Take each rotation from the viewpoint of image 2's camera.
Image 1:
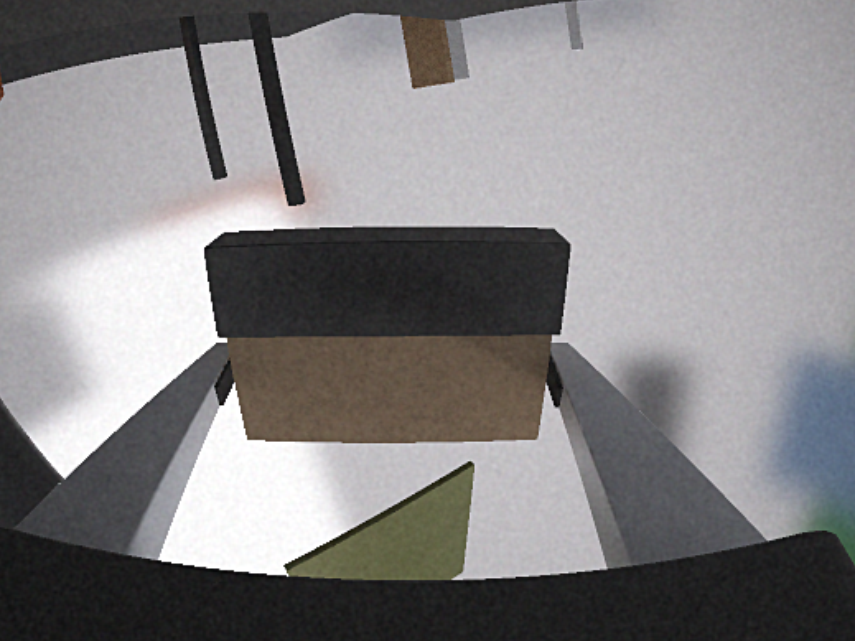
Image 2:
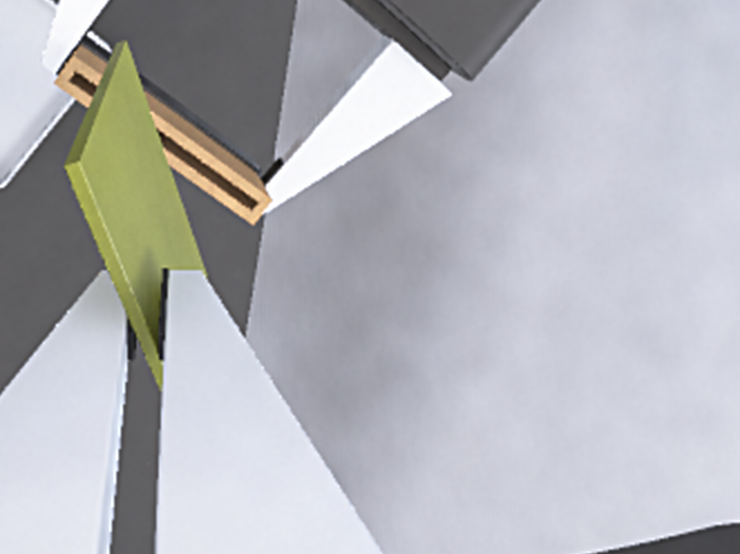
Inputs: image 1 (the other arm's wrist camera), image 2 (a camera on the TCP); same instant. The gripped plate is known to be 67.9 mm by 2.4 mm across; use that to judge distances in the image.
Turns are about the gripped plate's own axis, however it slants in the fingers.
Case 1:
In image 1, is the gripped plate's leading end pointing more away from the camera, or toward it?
toward

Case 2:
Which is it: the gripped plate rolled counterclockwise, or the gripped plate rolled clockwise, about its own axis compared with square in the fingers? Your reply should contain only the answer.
counterclockwise
